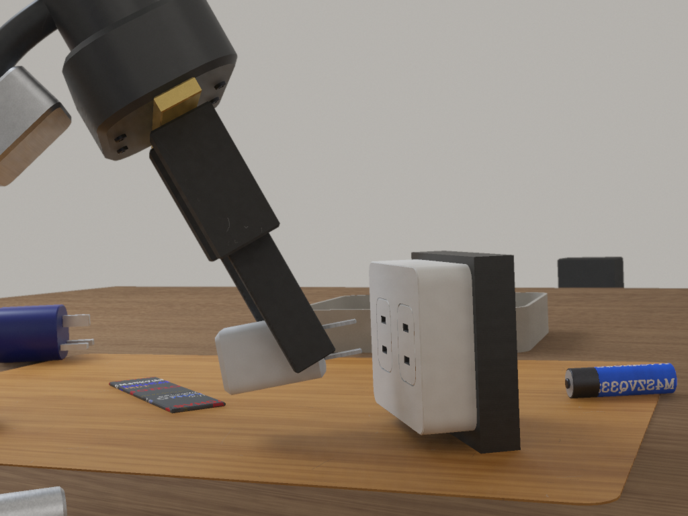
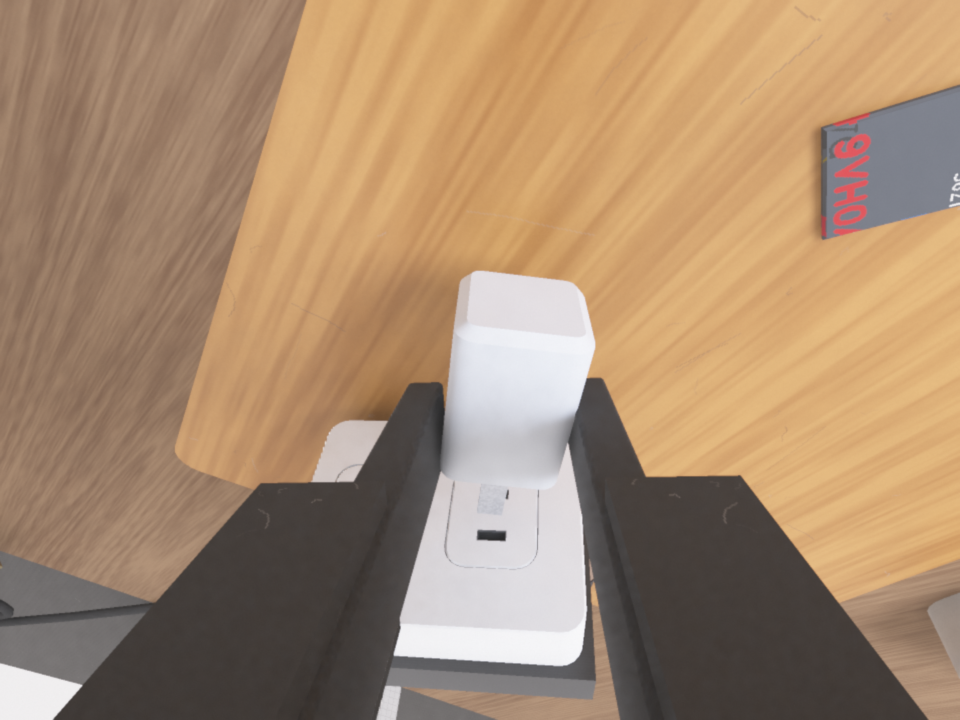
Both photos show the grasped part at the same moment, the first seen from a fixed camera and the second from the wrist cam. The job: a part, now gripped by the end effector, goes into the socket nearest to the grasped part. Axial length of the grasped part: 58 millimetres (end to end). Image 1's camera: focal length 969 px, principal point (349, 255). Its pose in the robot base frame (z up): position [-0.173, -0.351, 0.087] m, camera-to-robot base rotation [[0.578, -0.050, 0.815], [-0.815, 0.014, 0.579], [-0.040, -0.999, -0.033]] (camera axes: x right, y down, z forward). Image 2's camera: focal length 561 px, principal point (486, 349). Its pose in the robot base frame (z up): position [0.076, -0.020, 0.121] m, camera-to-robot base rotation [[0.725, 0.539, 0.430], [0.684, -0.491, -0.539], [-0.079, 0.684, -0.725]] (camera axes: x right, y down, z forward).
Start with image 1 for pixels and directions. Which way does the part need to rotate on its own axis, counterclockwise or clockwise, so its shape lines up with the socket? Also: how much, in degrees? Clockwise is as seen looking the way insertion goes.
3° clockwise

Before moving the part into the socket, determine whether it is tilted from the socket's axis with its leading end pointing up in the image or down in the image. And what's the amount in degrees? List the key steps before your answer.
Leading end at (358, 335)
50 mm back along its center line: (242, 358)
If it were straight, that would be at (240, 343)
The difference has a component of 15.1 px down in the image
At about 2.42 px/mm, that's 15.1 / 2.42 = 6.2 mm
Its tail end leans asin(6.2 / 50) = 7° that way, so its leading end points up in the image
So: 7° up

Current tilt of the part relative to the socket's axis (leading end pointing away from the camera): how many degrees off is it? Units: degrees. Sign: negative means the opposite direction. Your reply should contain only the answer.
-11
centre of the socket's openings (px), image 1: (384, 334)
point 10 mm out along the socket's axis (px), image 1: (361, 336)
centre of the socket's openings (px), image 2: (493, 514)
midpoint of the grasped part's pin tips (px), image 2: (489, 493)
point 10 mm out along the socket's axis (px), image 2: (490, 494)
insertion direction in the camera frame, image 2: [0.07, 0.73, 0.68]
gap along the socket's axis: 10.9 mm
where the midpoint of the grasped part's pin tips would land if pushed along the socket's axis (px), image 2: (492, 515)
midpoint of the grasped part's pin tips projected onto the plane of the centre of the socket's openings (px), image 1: (384, 334)

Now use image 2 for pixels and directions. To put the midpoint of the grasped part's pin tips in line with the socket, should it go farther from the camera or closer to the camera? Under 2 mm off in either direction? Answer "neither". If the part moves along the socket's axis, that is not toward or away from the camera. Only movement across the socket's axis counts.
neither
